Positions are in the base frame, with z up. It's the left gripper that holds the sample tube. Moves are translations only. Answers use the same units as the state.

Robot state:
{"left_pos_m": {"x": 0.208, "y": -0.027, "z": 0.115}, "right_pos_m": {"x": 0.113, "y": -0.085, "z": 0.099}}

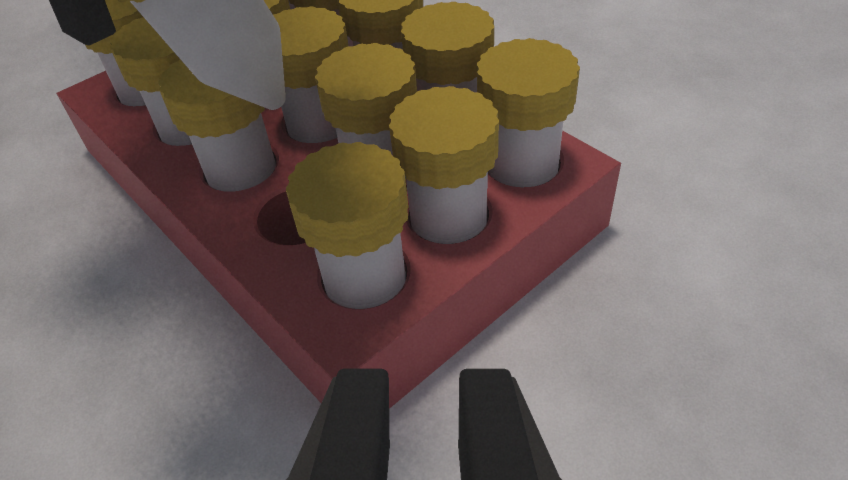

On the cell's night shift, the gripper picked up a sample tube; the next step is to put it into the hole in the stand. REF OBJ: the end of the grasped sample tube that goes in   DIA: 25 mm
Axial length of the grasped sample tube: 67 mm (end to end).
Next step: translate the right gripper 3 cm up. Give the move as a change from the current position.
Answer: {"x": 0.000, "y": 0.000, "z": 0.030}
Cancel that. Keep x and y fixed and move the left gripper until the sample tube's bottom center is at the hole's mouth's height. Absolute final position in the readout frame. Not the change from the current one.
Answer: {"x": 0.208, "y": -0.027, "z": 0.071}
